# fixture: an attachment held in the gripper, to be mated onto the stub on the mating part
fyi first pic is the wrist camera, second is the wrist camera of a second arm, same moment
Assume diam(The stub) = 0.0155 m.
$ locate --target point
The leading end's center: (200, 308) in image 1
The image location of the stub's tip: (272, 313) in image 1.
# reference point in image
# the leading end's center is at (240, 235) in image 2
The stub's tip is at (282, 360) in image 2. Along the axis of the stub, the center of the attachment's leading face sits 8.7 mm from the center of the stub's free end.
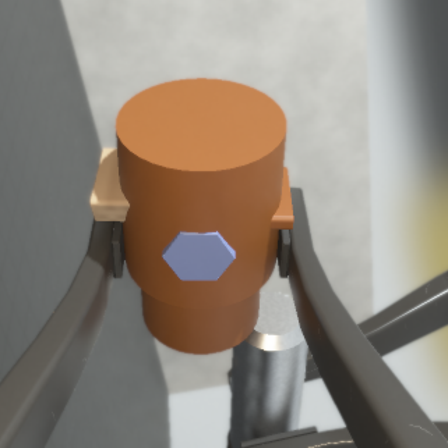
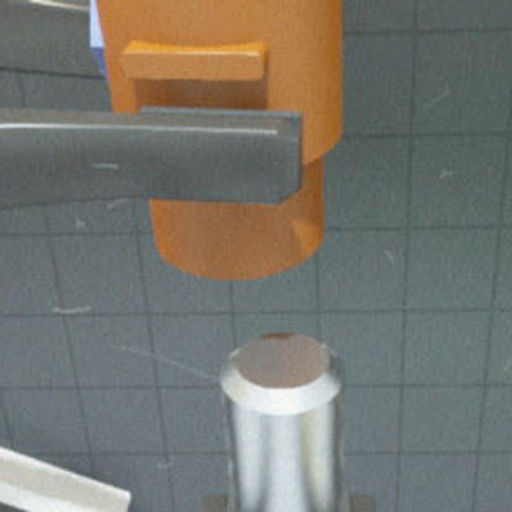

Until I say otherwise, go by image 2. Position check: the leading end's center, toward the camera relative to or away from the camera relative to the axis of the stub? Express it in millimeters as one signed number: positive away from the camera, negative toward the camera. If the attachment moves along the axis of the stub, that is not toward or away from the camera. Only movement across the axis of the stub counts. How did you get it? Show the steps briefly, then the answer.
Image 2: leading end at (240, 235), stub at (282, 360)
Image 1: leading end at (200, 308), stub at (272, 313)
Let g be the gap along the axis, d the offset away from image 2's camera, and s the offset to the right in image 2
s ≈ -4.4 mm
In image 2 it looks 16.2 mm out along the axis: 0.79 g + 0.61 d + 0.02 s = 16.2
In image 1 it looks -13.2 mm across the axis (right is positive): -0.95 d - 0.31 s = -13.2
Solving: g = 8.8 mm, d = 15.3 mm
Answer: +15.3

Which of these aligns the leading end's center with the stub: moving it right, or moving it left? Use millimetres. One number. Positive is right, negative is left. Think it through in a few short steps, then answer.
Leading end at (240, 235), stub at (282, 360)
Gap along the axis ≈ 8.7 mm
Pushed straight on, it lands at (244, 292)
Its miss has a component of 34.3 px left
Scale that way ≈ 7.75 px/mm
Offset = 34.3 / 7.75 = 4.4 mm
Answer: +4.4

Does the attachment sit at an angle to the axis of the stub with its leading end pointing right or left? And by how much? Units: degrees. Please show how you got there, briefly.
Leading end at (240, 235)
20 mm back along its center line: (227, 80)
If it were straight, that would be at (229, 80)
The difference has a component of 2.4 px left
At about 8.75 px/mm, that's 2.4 / 8.75 = 0.3 mm
Its tail end leans asin(0.3 / 20) = 1° that way, so its leading end points right
Answer: right, 1°

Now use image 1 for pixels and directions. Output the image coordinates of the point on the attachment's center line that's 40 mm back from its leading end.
(201, 129)

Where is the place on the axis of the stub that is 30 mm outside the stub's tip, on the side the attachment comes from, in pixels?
(281, 194)

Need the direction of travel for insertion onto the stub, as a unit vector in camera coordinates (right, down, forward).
[-0.01, 0.85, 0.52]

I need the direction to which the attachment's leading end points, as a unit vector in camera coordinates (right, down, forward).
[-0.01, 0.84, 0.54]

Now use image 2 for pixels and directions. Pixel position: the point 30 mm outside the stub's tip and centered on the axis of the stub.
(273, 122)

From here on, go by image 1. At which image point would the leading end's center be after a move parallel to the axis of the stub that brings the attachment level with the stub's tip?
(200, 340)

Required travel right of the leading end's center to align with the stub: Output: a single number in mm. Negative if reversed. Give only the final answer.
+13.8

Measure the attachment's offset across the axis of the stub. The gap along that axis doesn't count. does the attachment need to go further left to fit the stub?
no
